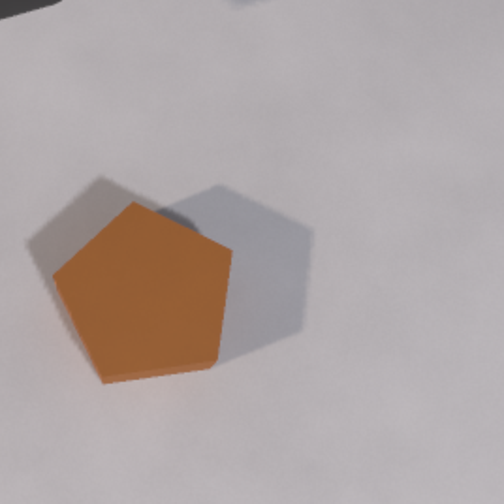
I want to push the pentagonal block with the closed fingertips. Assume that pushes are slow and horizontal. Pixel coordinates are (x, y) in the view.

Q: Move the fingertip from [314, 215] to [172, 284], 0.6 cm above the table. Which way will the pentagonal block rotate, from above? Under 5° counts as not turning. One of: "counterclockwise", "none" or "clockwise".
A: none
